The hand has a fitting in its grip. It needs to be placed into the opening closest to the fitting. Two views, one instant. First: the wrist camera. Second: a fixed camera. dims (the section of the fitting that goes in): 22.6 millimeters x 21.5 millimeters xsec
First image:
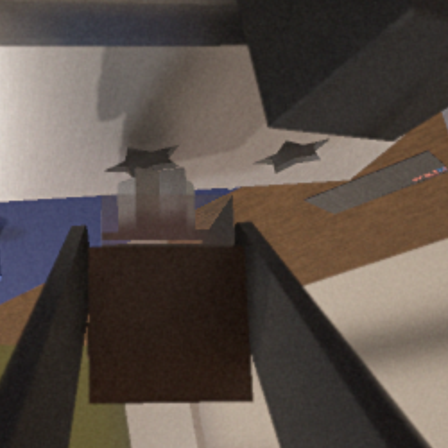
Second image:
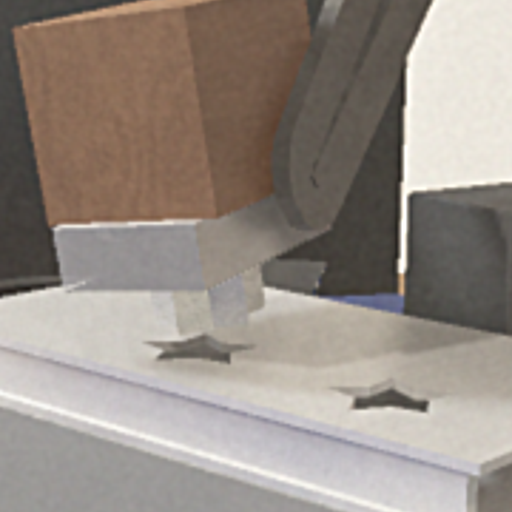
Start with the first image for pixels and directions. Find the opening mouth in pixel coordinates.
(145, 163)
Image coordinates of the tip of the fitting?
(156, 178)
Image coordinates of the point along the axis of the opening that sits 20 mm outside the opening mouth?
(156, 226)
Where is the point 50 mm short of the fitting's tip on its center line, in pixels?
(161, 352)
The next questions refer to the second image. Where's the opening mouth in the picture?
(198, 348)
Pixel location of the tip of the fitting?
(212, 320)
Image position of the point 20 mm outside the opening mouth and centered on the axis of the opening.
(199, 250)
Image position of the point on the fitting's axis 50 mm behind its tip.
(171, 71)
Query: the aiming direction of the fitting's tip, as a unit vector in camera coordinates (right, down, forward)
[0.15, 0.96, 0.21]
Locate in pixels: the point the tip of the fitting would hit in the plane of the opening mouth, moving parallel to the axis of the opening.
(211, 349)
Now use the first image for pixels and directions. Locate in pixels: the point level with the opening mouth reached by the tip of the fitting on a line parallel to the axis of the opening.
(153, 159)
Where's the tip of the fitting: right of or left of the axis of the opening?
right
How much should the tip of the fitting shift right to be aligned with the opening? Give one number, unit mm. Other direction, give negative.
-2.5
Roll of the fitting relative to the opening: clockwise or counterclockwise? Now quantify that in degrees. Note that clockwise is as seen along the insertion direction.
counterclockwise, 9.7°
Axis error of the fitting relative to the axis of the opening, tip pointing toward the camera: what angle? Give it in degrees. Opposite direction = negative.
4.3
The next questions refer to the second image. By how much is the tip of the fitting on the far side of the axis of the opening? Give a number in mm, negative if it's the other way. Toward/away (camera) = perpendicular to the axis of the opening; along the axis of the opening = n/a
-0.1
